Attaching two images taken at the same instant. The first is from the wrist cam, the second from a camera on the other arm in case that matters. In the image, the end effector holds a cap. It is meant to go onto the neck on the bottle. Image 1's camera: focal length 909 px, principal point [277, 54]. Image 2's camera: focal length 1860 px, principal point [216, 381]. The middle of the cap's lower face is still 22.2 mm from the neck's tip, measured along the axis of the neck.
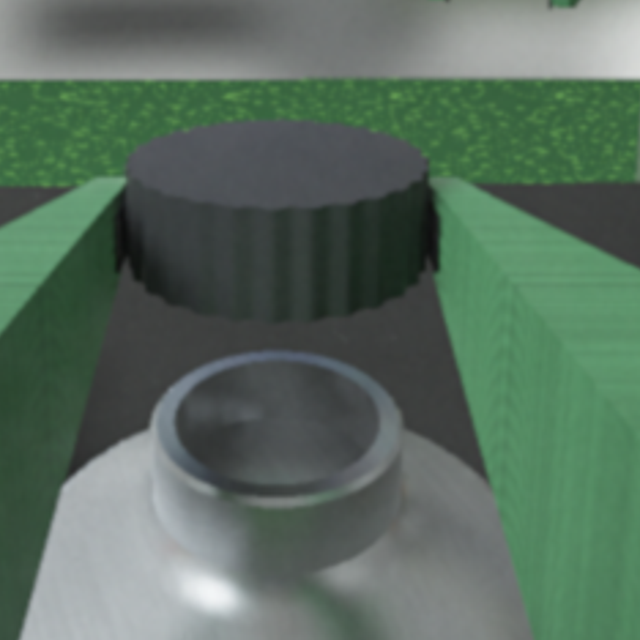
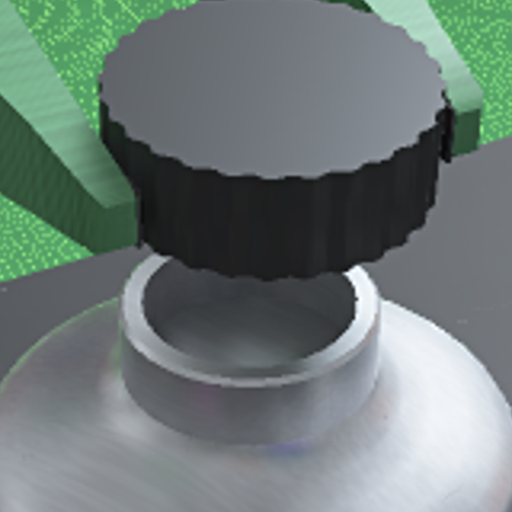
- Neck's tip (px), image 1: [277, 415]
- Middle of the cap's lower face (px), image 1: [277, 254]
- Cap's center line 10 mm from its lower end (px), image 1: [277, 186]
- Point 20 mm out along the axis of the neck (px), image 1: [277, 285]
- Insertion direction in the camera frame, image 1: [0.00, 0.98, 0.21]
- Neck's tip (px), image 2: [249, 299]
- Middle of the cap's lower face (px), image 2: [268, 178]
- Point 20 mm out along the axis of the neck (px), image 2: [250, 173]
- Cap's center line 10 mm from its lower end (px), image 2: [271, 110]
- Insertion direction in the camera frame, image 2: [0.01, 0.78, 0.63]
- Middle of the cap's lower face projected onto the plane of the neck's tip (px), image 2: [266, 320]
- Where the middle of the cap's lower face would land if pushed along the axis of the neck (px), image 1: [277, 394]

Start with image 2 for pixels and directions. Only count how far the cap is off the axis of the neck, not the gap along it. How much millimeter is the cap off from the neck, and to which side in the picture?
2.3 mm to the right

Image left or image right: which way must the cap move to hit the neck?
Image left

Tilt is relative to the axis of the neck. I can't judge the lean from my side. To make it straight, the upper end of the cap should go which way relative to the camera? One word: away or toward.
away

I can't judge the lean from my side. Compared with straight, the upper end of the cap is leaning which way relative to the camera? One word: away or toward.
toward

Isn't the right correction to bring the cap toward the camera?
No

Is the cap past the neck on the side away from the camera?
No
